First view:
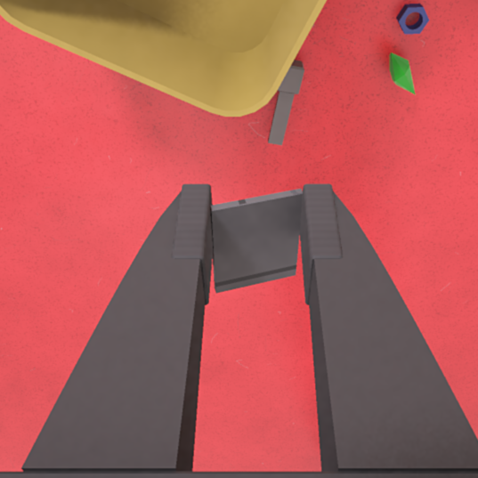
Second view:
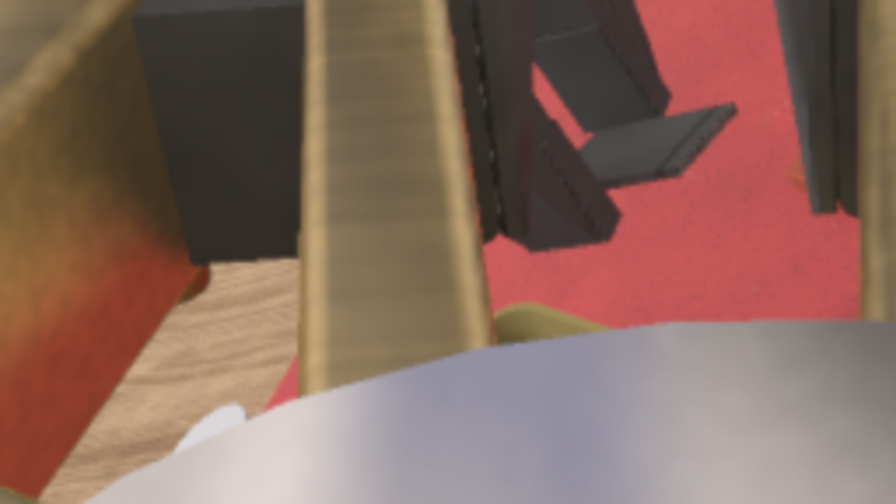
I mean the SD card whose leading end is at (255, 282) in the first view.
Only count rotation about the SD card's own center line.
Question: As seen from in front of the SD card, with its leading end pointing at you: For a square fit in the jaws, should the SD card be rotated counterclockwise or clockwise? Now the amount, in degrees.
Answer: counterclockwise, 17°
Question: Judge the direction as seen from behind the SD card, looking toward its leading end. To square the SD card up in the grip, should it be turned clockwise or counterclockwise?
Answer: clockwise
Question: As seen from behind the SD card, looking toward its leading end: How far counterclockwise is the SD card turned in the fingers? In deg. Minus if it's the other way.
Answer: 17
